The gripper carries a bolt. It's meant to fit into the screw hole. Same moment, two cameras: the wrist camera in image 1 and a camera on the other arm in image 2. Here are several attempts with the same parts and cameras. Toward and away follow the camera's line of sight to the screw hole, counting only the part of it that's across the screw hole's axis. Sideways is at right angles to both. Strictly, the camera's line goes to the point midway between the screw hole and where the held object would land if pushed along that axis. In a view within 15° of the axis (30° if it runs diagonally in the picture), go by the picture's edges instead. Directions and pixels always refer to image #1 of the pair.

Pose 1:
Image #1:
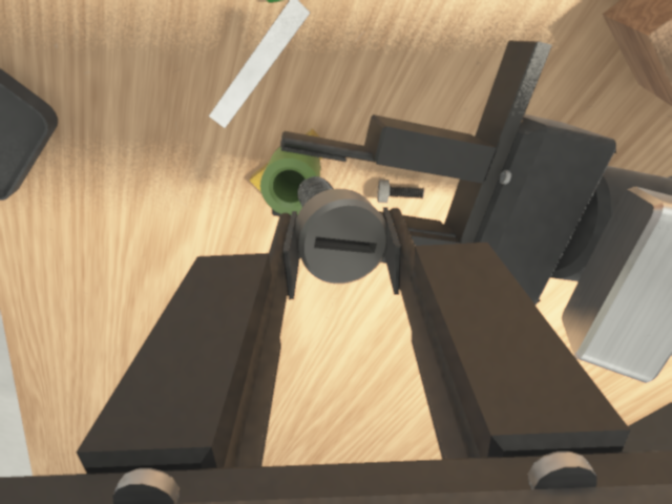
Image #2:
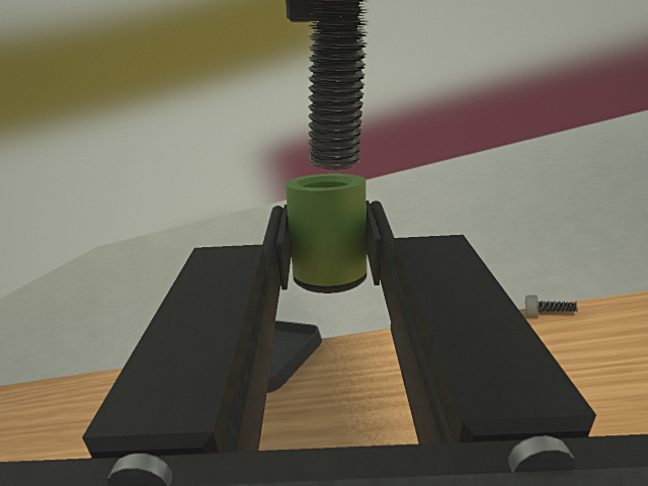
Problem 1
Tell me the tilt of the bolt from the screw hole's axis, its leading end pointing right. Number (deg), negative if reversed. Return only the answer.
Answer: -11
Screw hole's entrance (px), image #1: x=289, y=187
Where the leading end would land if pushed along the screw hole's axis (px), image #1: x=315, y=186

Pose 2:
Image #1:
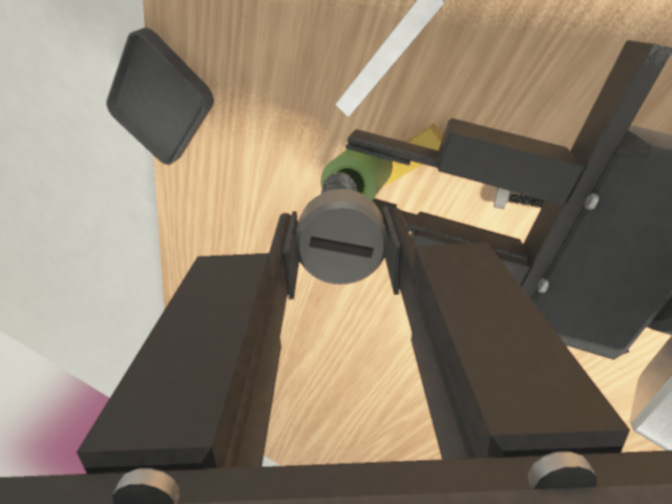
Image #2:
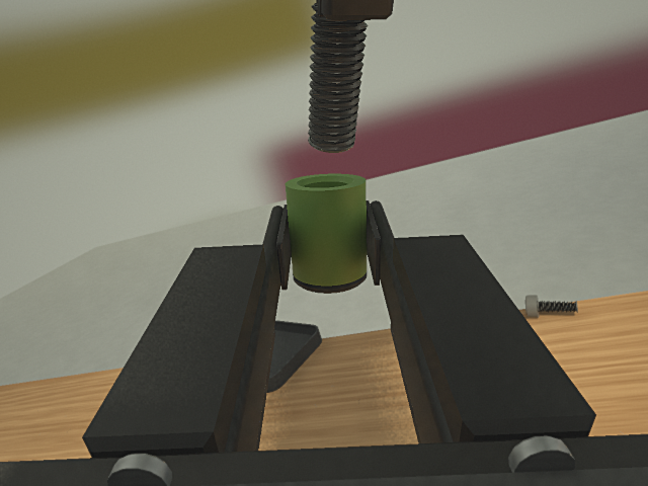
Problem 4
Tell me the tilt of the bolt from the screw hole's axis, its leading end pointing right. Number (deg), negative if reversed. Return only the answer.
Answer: -21
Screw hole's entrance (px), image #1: x=347, y=185
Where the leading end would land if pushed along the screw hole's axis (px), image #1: x=347, y=180

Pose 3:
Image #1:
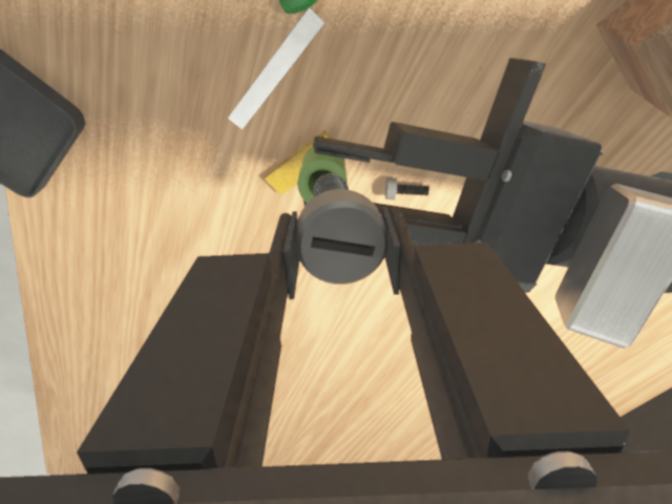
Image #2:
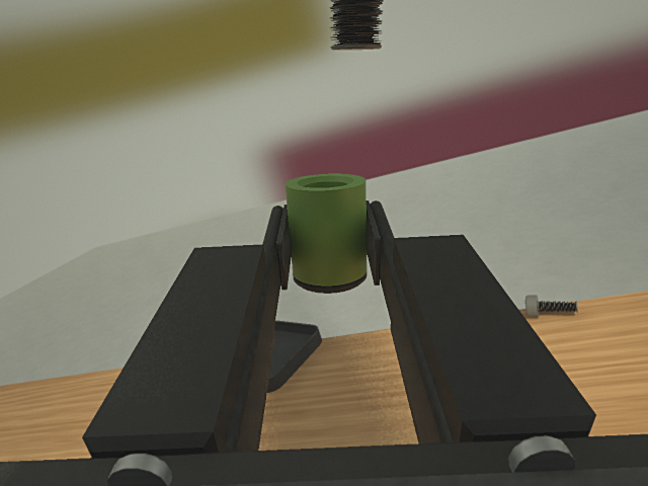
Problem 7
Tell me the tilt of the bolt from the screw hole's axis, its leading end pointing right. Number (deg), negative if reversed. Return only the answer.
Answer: -4
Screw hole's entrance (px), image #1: x=322, y=184
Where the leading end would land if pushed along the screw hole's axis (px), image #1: x=330, y=165

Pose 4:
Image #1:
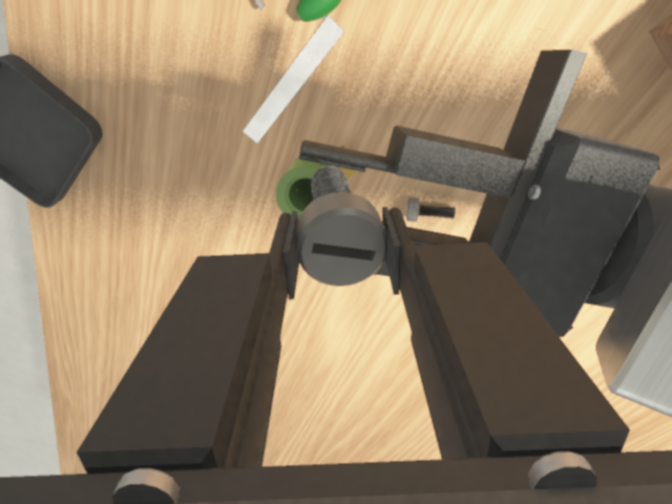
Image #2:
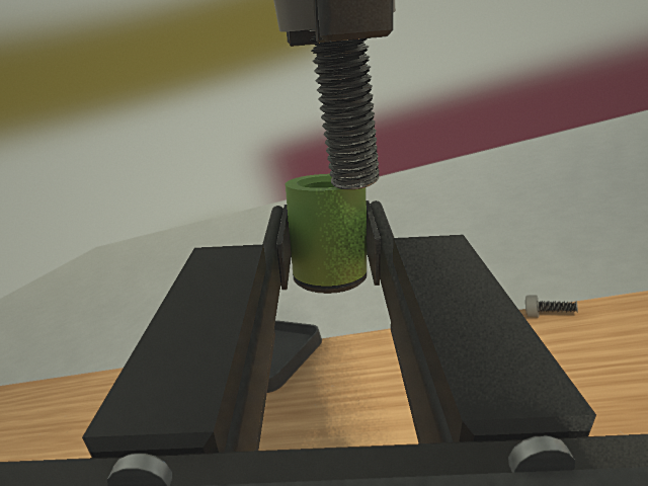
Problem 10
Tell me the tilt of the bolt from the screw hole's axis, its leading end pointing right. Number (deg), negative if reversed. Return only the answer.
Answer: -13
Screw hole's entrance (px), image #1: x=305, y=196
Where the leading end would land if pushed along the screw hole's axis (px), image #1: x=329, y=180

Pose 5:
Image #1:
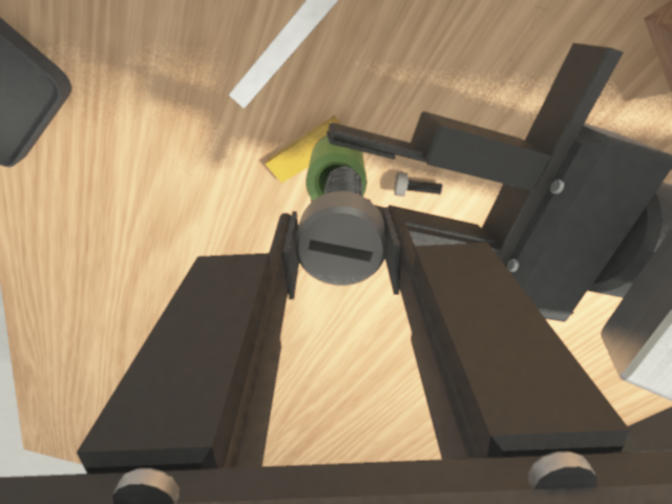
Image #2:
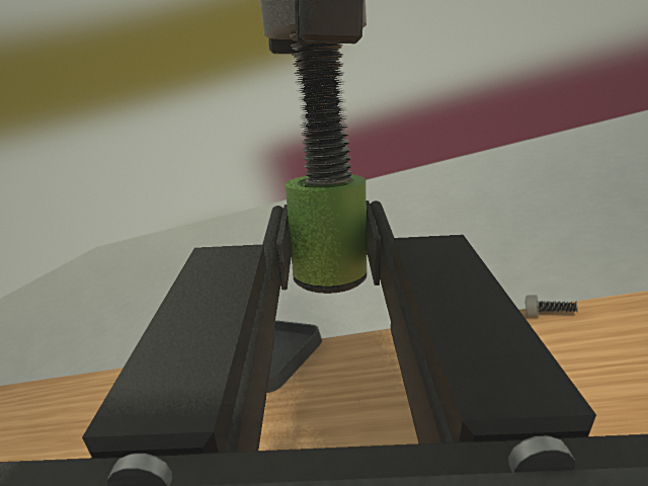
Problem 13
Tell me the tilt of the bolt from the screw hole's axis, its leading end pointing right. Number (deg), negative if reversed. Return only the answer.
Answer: 1
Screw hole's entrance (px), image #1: x=336, y=183
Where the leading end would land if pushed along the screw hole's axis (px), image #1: x=344, y=182
